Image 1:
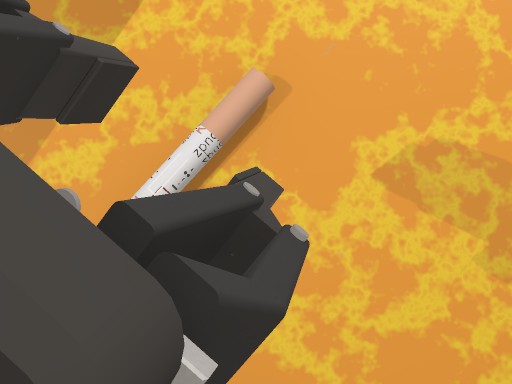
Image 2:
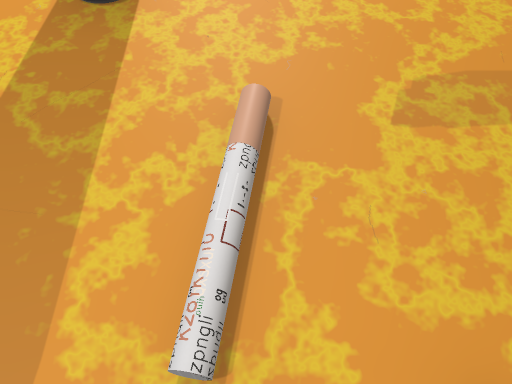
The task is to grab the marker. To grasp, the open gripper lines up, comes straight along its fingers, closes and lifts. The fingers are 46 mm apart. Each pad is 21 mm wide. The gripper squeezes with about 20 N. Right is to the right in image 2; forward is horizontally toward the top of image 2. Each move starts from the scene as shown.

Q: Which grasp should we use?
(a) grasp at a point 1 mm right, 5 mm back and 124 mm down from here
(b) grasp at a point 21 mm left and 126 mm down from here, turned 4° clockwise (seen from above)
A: (b)

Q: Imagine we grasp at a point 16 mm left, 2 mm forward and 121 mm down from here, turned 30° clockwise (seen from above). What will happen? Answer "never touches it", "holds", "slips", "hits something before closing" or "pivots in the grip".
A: slips

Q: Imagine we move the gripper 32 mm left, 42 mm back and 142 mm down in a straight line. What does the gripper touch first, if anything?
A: The table

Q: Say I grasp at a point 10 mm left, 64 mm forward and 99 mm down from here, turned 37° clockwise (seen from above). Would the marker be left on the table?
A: Yes.

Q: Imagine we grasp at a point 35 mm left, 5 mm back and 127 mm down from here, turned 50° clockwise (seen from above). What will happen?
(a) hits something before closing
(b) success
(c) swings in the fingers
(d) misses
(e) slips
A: a

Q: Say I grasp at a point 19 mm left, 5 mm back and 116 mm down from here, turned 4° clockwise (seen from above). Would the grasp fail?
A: Yes

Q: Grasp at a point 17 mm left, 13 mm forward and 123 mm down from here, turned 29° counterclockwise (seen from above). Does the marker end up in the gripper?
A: No

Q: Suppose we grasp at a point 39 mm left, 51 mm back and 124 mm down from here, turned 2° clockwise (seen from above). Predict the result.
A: It's held firmly, and lifts cleanly.

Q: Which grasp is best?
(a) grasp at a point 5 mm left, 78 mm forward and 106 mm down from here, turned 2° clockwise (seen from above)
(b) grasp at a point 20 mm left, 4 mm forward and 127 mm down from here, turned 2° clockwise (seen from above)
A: (b)

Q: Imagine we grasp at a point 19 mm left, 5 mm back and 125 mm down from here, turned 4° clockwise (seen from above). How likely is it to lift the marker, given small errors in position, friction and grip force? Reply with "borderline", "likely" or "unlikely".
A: likely
